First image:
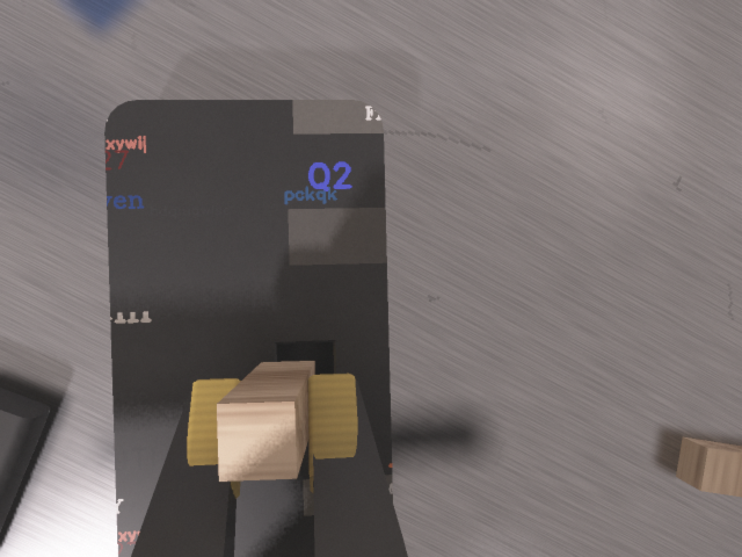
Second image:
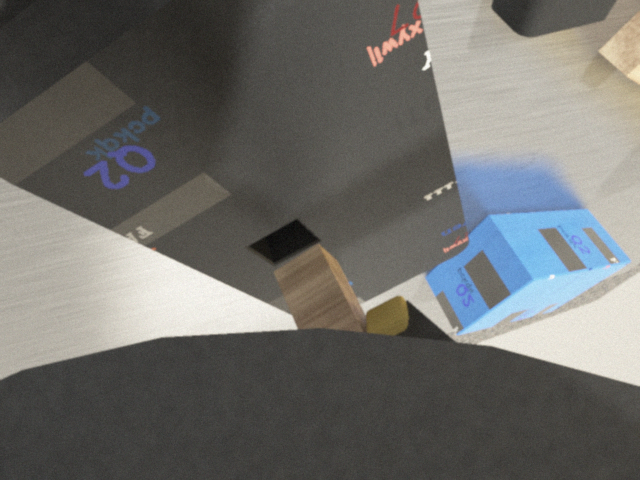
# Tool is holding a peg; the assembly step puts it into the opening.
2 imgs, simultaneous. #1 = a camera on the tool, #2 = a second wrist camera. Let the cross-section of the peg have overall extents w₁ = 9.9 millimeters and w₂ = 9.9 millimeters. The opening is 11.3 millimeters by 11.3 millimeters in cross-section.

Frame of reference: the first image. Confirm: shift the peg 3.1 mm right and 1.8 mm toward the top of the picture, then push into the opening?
No. Tilt the peg's rear end 4.1° right, pivoting on its tip. Then make that move, and push it straight in.
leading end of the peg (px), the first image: (288, 388)
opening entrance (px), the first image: (305, 371)
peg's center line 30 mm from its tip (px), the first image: (264, 427)
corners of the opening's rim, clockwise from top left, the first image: (276, 344), (333, 342), (334, 398), (277, 401)
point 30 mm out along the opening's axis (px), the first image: (303, 403)
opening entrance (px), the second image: (285, 244)
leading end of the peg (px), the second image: (306, 266)
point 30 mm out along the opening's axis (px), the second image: (336, 385)
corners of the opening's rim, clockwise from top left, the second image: (248, 247), (296, 220), (319, 240), (275, 265)
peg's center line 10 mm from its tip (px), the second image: (327, 310)
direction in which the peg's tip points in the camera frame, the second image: [-0.40, -0.77, 0.50]
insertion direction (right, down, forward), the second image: [-0.34, -0.80, 0.49]
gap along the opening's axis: 7.8 mm
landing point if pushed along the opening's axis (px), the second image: (294, 234)
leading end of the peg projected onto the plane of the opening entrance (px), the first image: (290, 380)
